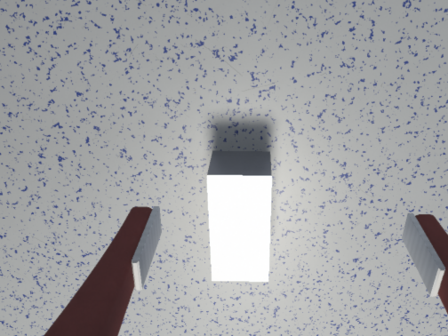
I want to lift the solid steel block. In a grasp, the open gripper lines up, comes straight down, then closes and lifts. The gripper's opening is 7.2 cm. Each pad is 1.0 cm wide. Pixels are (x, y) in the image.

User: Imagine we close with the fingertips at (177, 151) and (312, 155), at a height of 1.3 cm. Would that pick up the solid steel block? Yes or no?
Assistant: No
